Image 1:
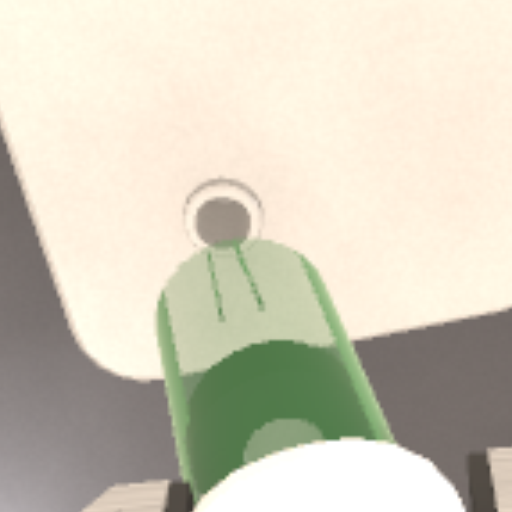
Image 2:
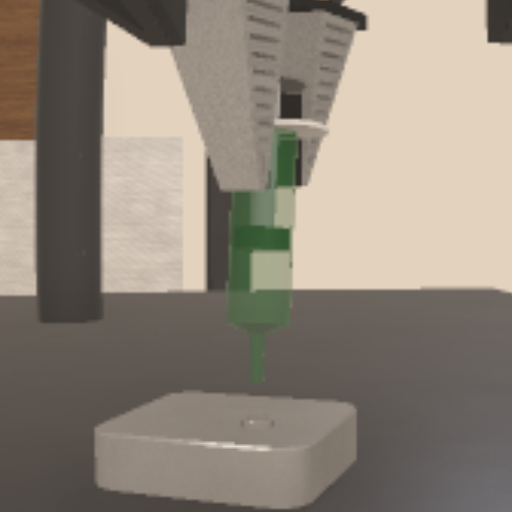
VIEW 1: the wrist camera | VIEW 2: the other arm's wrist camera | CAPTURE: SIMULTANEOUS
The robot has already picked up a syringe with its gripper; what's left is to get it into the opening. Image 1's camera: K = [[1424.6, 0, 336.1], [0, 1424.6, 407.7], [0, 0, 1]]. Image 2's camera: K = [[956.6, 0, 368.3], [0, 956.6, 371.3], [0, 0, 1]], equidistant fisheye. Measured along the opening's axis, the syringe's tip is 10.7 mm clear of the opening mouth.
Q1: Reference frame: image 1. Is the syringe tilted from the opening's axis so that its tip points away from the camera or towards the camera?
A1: away
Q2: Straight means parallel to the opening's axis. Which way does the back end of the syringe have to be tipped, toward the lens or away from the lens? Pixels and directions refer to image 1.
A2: Away from the lens
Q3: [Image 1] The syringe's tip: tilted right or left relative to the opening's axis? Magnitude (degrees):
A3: 8° left
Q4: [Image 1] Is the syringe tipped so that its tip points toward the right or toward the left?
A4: Its tip points toward the left.
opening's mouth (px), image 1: (222, 223)
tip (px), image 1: (224, 255)
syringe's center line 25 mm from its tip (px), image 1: (253, 351)
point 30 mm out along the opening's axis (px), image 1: (217, 341)
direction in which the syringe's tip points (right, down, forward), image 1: [-0.19, -0.48, 0.86]
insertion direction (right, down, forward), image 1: [-0.05, -0.53, 0.85]
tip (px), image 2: (256, 382)
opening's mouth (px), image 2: (257, 418)
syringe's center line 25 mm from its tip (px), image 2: (258, 298)
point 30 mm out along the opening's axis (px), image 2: (256, 318)
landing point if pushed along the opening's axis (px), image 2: (256, 417)
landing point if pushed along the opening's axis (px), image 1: (226, 218)
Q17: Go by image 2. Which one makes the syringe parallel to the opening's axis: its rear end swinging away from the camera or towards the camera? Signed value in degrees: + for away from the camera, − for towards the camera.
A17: -8
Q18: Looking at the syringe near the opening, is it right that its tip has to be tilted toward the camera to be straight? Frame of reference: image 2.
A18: No
